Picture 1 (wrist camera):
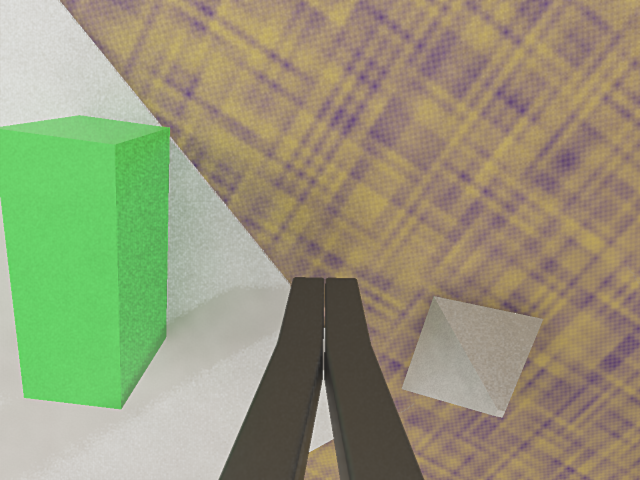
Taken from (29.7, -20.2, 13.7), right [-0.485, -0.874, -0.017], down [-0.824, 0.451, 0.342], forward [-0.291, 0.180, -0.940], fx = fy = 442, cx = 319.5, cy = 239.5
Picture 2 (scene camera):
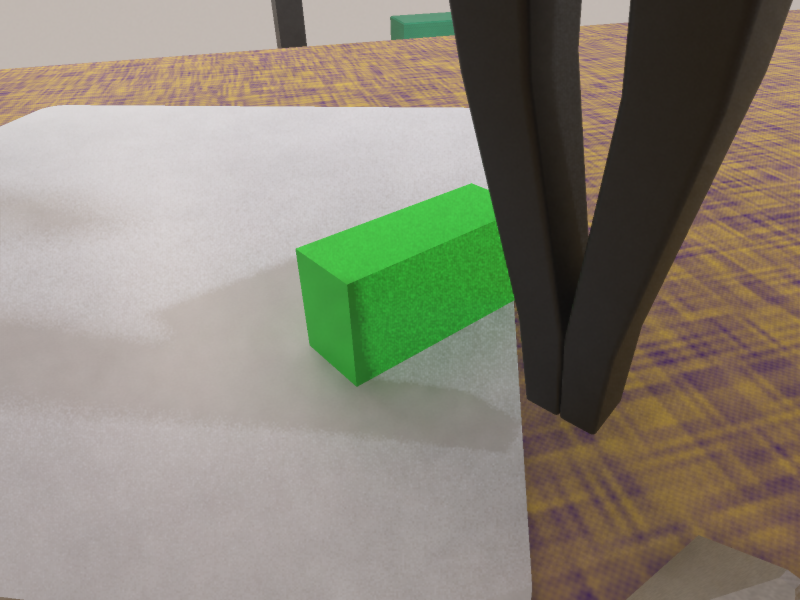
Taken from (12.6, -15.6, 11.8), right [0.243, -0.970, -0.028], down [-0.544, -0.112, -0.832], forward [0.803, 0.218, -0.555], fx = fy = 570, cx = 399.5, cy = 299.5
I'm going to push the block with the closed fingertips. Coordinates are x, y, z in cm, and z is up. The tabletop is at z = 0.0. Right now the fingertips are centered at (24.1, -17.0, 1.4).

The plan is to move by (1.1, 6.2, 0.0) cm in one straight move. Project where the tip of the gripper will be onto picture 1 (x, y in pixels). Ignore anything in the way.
(144, 351)

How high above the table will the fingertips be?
1.4 cm

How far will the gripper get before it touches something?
About 4.8 cm
